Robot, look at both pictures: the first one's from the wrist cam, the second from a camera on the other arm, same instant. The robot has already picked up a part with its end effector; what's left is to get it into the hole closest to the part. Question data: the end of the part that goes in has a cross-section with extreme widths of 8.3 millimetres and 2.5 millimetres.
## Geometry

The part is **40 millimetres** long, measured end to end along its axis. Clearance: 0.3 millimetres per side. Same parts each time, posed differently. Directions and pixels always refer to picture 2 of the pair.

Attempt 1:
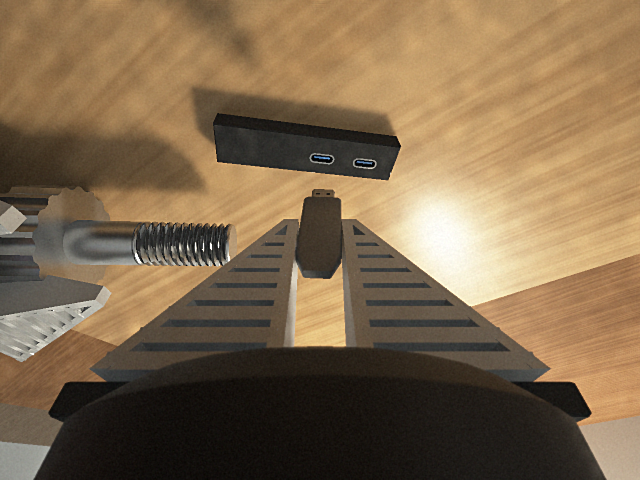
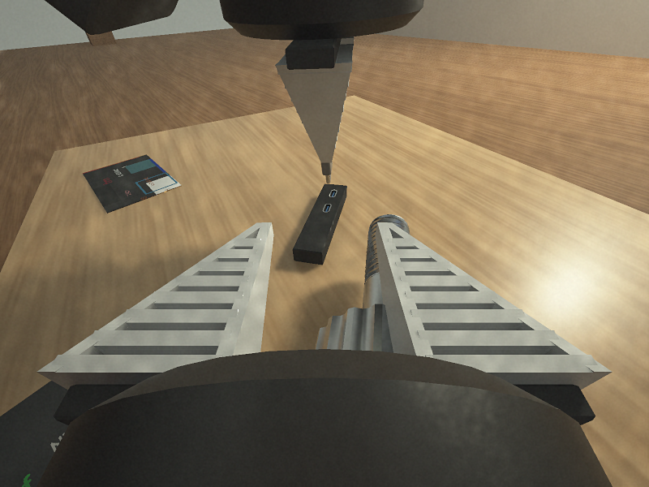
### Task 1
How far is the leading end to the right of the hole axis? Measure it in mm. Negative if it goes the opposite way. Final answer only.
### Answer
2

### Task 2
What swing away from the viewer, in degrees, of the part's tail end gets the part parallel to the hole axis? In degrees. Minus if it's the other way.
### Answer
5

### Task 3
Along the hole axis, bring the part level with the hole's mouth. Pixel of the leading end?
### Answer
(329, 208)

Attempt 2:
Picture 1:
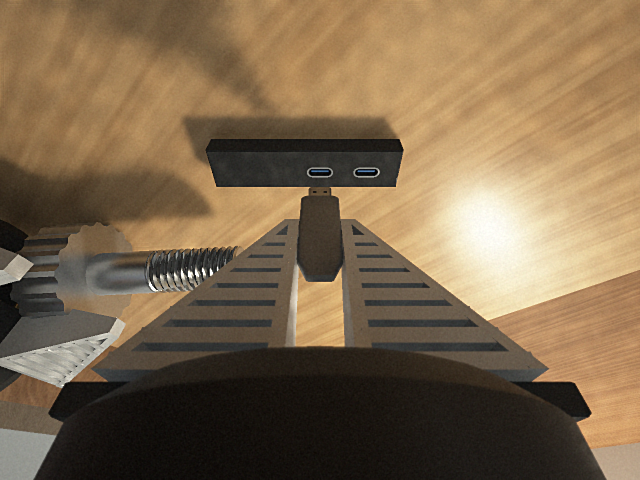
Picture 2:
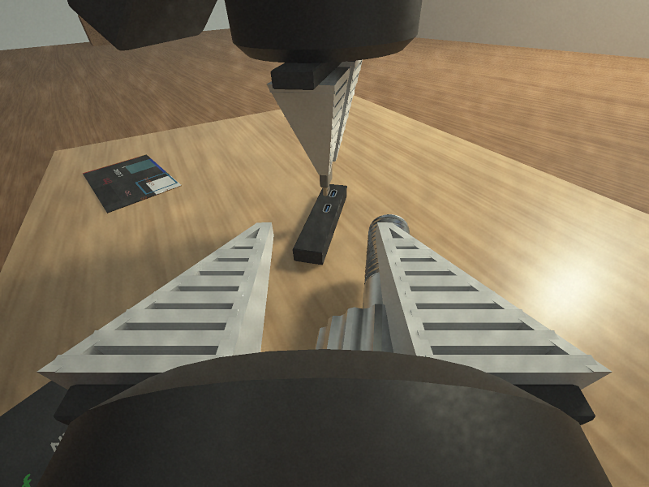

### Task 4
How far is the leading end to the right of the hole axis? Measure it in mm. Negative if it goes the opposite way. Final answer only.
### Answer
0

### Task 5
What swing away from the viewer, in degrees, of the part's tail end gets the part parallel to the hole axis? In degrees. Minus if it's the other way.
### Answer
0

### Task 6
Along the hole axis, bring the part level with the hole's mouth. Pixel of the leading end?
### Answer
(327, 207)

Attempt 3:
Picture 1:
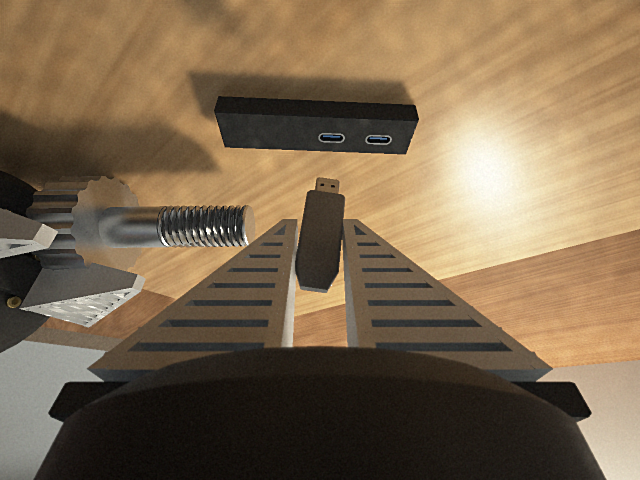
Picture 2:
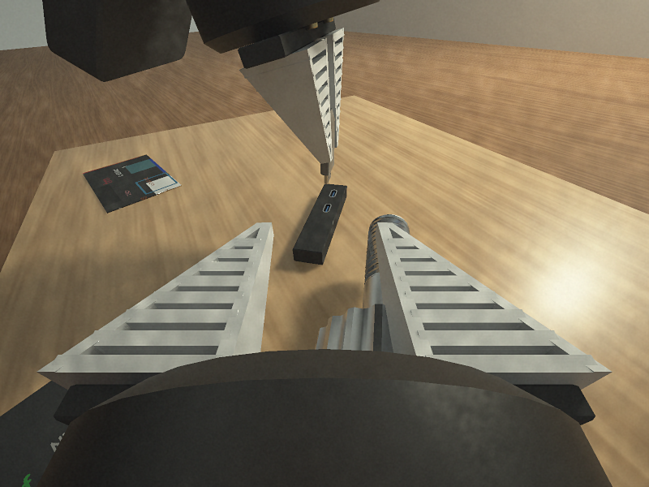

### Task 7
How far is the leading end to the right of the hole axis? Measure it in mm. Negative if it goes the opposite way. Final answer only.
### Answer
1

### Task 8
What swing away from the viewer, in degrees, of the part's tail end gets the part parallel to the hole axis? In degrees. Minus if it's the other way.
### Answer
6

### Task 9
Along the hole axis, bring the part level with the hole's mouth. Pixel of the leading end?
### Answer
(328, 209)
